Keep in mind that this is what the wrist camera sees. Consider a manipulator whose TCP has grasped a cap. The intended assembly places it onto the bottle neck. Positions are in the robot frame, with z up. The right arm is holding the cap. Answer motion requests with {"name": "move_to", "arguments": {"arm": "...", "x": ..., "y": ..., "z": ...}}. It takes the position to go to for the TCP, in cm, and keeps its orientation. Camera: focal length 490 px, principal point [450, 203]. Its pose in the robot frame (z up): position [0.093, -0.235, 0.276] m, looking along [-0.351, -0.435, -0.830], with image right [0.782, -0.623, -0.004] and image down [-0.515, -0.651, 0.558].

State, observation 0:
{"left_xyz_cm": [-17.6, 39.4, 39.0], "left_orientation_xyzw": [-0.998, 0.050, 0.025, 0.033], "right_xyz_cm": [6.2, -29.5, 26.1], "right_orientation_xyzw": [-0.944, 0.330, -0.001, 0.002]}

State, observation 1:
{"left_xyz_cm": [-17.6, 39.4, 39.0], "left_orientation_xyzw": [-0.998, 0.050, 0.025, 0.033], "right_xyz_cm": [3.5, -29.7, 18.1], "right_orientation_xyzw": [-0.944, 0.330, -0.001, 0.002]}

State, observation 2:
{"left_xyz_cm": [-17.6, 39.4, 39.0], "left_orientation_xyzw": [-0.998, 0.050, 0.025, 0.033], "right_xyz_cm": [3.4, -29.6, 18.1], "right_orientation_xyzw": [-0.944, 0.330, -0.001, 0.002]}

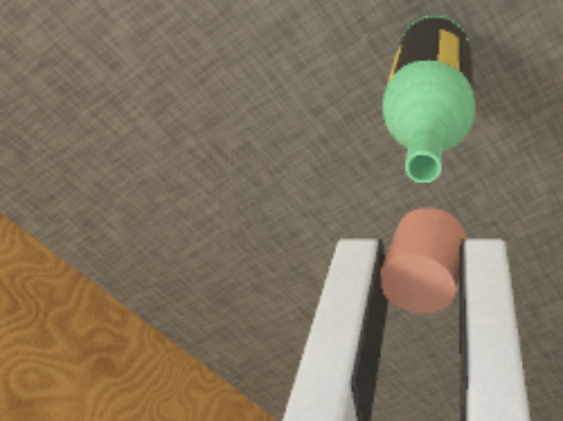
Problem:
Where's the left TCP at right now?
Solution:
[-17.6, 39.4, 39.0]

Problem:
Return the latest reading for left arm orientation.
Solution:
[-0.998, 0.050, 0.025, 0.033]

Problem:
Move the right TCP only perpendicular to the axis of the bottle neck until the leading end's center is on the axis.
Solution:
{"name": "move_to", "arguments": {"arm": "right", "x": 3.0, "y": -29.4, "z": 18.1}}
